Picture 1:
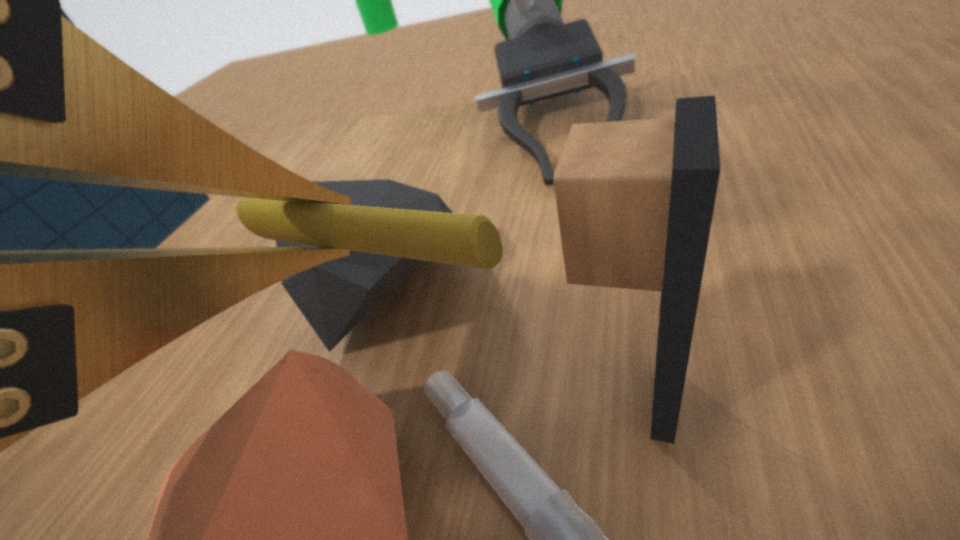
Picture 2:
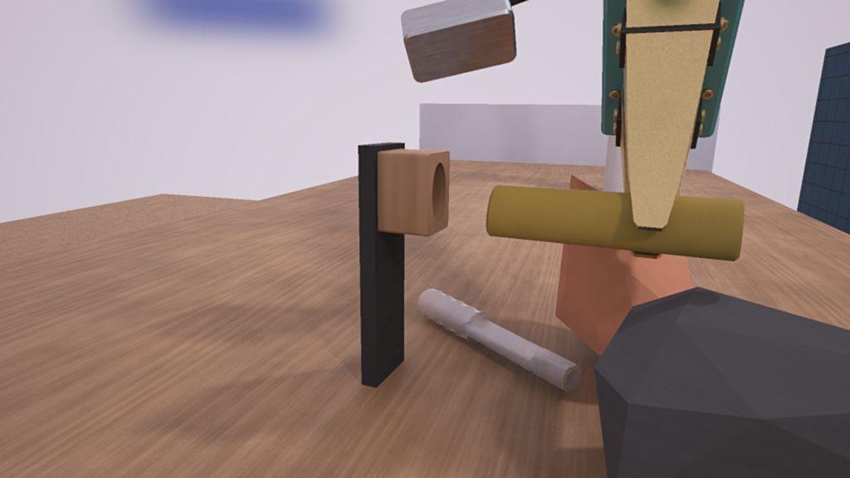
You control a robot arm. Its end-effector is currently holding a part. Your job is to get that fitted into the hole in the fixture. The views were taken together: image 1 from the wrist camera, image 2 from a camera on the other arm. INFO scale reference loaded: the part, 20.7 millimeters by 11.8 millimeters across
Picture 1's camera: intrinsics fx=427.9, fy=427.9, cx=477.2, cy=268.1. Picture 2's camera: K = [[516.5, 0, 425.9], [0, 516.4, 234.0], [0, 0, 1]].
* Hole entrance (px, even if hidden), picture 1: (570, 206)
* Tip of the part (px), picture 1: (490, 243)
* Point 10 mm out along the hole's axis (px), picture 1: (529, 206)
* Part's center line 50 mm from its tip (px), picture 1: (340, 227)
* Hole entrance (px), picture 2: (439, 192)
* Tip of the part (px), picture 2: (491, 210)
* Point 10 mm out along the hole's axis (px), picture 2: (463, 194)
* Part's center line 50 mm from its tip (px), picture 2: (626, 221)
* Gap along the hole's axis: 19.4 mm
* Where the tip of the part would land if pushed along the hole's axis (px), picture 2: (445, 206)
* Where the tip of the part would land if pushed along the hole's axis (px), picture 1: (567, 247)
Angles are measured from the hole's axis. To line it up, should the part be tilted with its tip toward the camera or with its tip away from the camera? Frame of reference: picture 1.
Tilt it 2° with its tip away from the camera.
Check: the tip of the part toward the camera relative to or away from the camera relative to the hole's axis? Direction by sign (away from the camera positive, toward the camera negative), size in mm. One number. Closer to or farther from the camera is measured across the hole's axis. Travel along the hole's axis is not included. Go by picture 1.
-1.4
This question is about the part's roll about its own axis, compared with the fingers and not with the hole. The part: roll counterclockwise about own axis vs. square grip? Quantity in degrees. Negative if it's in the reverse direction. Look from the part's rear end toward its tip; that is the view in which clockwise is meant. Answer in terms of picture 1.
25
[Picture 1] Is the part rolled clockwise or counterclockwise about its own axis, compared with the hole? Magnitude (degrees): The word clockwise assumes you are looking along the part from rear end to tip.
Clockwise, 25 deg
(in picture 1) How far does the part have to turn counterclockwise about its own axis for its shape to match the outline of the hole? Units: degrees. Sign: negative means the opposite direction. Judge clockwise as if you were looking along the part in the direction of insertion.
25
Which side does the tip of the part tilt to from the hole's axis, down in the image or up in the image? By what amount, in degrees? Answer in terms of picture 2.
0 deg
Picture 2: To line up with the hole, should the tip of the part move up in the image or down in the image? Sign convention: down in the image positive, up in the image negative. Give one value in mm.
-5.2
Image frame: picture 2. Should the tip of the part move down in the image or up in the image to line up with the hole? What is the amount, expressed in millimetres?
Up, 5.2 mm
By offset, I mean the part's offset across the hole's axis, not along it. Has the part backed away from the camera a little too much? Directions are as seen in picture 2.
Yes
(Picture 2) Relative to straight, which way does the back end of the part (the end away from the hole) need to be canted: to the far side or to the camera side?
Far side
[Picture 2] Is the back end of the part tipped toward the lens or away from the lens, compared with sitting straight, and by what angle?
Toward the lens, 4°
